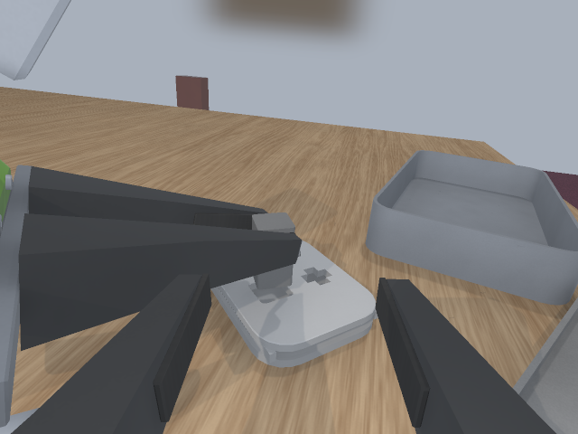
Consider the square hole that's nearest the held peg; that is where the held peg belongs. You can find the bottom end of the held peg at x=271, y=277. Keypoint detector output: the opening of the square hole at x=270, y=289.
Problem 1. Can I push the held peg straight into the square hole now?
No. Roll the held peg 15.3° anticlockwise, as seen from its top. Then slide it straight in.

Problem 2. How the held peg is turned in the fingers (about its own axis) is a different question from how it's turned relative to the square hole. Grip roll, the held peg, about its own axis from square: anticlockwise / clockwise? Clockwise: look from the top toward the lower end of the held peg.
Clockwise

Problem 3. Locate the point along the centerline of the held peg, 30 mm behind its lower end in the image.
x=272, y=221

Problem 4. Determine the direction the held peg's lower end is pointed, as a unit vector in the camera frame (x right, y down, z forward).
[-0.05, 0.90, 0.42]

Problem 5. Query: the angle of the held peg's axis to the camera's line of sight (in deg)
55.5°

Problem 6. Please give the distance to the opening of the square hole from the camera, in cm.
17.7 cm

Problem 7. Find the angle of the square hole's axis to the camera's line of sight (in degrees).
54.3°

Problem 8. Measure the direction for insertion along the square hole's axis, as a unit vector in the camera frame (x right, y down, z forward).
[-0.08, 0.91, 0.41]

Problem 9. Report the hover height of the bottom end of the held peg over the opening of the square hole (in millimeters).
6.8 mm

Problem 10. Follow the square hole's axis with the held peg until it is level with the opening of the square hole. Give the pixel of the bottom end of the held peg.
x=270, y=289

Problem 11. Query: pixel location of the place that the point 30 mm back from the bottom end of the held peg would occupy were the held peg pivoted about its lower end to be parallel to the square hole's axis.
x=274, y=221
